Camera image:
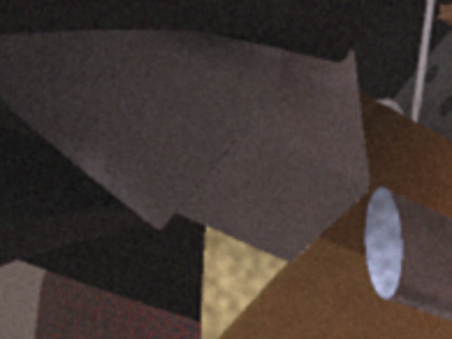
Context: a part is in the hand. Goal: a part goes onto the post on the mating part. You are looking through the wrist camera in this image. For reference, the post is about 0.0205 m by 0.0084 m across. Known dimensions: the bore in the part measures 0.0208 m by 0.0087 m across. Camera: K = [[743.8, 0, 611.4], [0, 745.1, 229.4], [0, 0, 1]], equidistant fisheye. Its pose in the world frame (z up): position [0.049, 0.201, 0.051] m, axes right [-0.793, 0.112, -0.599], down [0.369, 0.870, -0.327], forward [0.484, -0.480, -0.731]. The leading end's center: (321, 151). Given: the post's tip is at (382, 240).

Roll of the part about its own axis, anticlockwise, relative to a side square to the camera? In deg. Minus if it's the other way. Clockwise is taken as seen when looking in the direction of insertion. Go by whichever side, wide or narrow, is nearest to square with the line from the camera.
-34
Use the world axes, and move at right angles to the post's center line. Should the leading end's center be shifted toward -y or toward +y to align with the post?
+y
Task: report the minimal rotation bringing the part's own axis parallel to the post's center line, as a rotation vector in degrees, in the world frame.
[-1, 4, 0]
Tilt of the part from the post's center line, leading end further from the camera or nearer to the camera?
Further
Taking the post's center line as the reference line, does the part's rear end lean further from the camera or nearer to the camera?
Nearer
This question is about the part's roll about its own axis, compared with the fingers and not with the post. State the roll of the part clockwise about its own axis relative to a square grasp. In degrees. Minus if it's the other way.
-2
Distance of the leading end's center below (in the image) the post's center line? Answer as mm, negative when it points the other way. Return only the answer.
-8.3
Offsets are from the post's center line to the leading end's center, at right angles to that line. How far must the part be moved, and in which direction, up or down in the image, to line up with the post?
8.3 mm down
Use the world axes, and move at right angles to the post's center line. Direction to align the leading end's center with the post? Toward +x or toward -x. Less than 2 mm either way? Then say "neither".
neither
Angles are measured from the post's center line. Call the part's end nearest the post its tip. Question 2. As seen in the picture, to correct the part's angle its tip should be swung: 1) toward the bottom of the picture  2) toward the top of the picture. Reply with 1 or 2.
2
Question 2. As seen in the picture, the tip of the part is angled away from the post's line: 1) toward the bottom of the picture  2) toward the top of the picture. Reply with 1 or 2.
1
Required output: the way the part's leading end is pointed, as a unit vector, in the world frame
[0.07, 0.02, -1.00]
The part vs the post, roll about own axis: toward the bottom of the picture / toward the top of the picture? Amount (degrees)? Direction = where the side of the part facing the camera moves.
2° up
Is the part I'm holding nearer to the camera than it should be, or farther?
It's farther than it should be.
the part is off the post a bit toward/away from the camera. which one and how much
away, 6.6 mm
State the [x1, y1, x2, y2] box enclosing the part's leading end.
[283, 49, 372, 267]
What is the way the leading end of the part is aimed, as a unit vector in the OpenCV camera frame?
[0.54, 0.36, 0.76]
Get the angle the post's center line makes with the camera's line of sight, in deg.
59
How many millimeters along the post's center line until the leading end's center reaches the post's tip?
12.0 mm
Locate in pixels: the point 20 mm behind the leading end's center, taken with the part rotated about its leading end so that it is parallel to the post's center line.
(204, 95)
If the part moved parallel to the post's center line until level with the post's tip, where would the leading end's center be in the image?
(384, 181)
